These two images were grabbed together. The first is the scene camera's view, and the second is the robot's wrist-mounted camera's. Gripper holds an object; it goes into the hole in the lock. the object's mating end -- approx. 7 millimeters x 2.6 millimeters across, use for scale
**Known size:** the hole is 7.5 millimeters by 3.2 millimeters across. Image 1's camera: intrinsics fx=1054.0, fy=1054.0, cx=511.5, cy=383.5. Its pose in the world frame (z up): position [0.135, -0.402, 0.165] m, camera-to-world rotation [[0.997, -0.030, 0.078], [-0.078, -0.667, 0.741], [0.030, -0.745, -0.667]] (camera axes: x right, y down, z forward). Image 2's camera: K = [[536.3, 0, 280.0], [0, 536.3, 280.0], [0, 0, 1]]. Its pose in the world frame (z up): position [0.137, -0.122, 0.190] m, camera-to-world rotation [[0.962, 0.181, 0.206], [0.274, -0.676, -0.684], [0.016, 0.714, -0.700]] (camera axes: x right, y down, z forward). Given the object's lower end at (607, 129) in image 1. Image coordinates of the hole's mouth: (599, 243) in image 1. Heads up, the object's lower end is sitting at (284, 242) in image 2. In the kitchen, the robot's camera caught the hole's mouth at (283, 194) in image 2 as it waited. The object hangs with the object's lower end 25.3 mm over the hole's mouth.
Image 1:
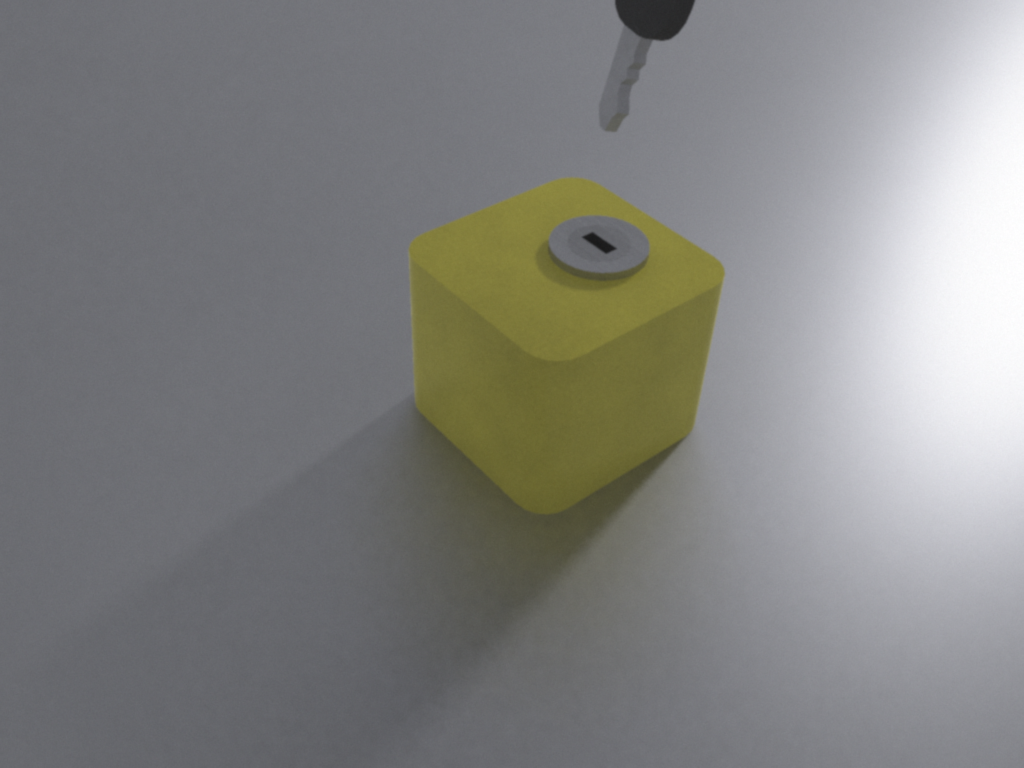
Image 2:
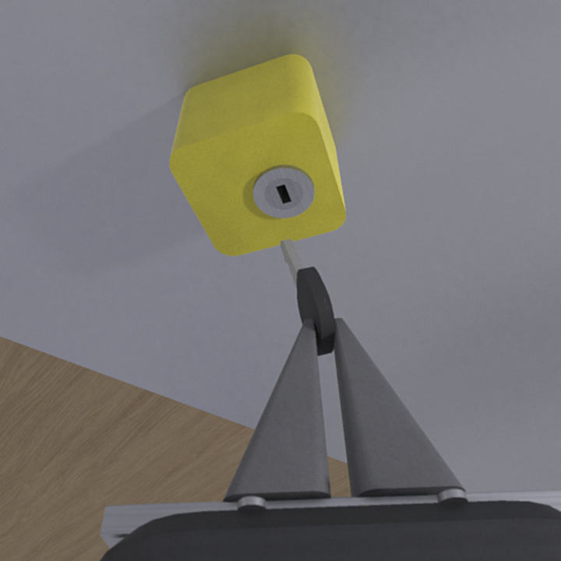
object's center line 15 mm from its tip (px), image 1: (632, 51)
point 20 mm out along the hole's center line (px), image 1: (608, 155)
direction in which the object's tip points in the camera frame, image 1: [-0.25, 0.80, 0.55]
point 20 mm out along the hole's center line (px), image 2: (285, 233)
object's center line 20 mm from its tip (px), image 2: (304, 287)
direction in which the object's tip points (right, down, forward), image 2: [-0.26, -0.66, 0.70]
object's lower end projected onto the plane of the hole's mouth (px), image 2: (283, 192)
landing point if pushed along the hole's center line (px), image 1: (596, 241)
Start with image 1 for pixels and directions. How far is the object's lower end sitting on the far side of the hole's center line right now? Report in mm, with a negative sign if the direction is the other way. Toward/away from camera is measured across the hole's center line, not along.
0.5
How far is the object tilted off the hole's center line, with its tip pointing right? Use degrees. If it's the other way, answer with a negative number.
-12
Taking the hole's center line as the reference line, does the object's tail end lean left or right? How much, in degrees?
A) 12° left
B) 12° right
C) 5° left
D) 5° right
B
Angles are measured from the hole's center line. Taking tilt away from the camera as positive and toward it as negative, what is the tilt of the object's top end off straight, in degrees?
+9°
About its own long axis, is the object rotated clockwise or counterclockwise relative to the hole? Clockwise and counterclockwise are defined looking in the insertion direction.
clockwise
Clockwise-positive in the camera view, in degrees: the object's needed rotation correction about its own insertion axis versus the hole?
-18°
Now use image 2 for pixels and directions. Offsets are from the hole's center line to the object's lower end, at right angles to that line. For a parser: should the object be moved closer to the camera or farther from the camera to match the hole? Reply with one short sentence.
It should be moved farther from the camera.
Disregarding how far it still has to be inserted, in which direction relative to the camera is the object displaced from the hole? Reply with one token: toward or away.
toward
